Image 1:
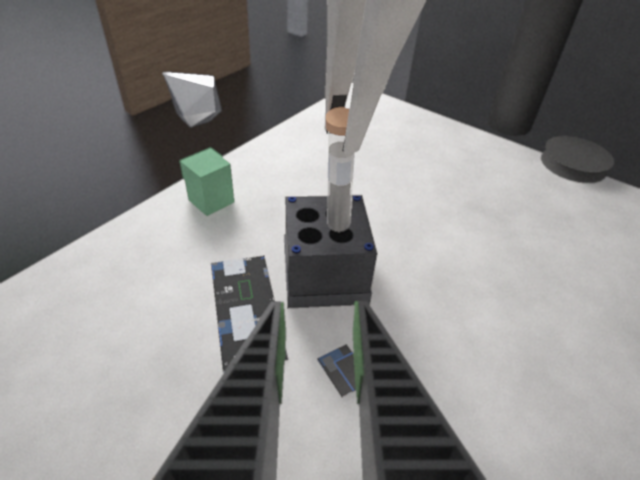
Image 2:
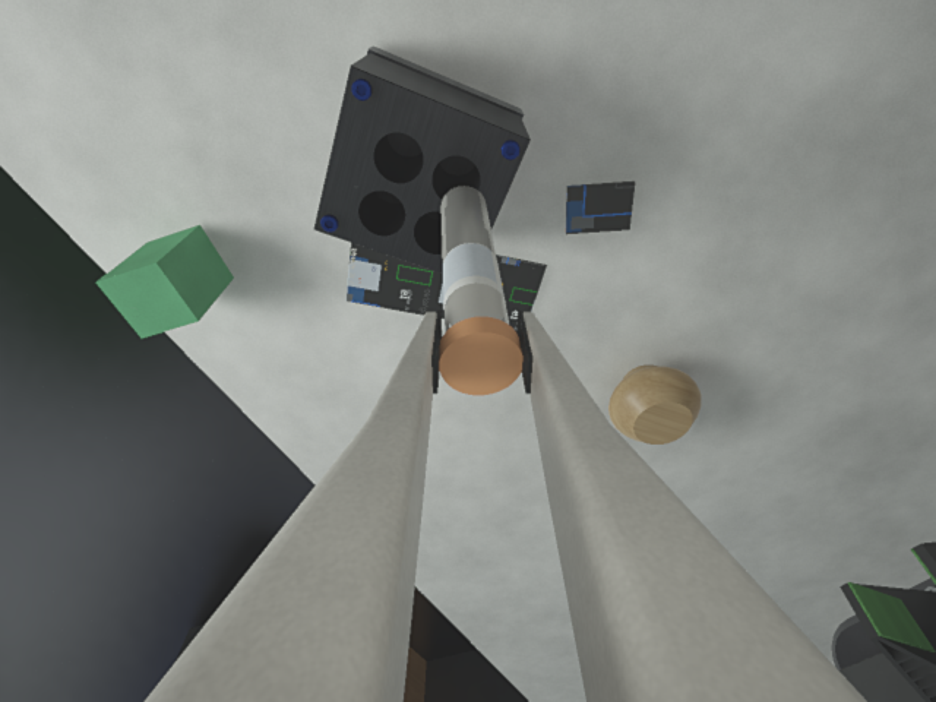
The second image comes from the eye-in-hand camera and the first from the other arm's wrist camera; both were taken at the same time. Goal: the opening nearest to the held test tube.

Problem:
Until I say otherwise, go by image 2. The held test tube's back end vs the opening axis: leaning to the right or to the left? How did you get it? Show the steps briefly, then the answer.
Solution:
Tip at (463, 206)
50 mm back along its center line: (472, 283)
If it were straight, that would be at (462, 271)
The difference has a component of 10.2 px to the right
At about 3.67 px/mm, that's 10.2 / 3.67 = 2.8 mm
Its back end leans asin(2.8 / 50) = 3° that way, so its tip points to the left
So: right
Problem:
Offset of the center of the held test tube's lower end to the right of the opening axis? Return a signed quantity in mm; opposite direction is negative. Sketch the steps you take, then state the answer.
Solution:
Tip at (463, 206), opening at (456, 180)
Gap along the axis ≈ 14.3 mm
Pushed straight in, it lands at (463, 193)
Its miss has a component of 7.9 px to the right
Scale that way ≈ 2.69 px/mm
Offset = 7.9 / 2.69 = 2.9 mm
So: 2.9
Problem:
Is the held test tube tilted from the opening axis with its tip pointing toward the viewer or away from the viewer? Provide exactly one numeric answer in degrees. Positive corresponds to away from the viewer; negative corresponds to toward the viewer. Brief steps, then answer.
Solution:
If it were straight, the held test tube would be seen about 20° from end-on
It's seen about 24° from end-on
Its back end leans 24 - 20 = 4° away from the viewer, so its tip points toward the viewer
So: -4
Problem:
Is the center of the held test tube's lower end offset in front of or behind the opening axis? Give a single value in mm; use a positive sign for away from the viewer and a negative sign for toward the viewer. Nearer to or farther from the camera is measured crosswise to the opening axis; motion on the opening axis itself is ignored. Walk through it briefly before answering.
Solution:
Image 2: tip at (463, 206), opening at (456, 180)
Image 1: tip at (338, 223), opening at (341, 234)
Let g be the gap along the axis, d the offset away from image 2's camera, and s the offset to the right in image 2
s ≈ 2.9 mm
In image 2 it looks 8.5 mm out along the axis: 0.29 g + 0.96 d - 0.02 s = 8.5
In image 1 it looks 7.2 mm out along the axis: 0.74 g - 0.34 d - 0.59 s = 7.2
Solving: g = 14.2 mm, d = 4.6 mm
So: 4.6
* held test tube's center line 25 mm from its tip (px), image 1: (339, 196)
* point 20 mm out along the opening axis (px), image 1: (343, 213)
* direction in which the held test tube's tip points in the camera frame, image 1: [0.00, 0.67, 0.75]
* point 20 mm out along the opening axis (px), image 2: (455, 198)
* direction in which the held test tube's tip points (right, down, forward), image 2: [-0.05, -0.63, 0.78]
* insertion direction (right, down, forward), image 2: [0.00, -0.56, 0.83]
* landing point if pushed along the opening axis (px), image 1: (337, 238)
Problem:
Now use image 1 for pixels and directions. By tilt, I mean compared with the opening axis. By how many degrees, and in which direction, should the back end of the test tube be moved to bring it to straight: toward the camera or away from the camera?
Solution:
5°, away from the camera
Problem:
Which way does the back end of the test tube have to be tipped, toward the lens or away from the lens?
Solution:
Away from the lens
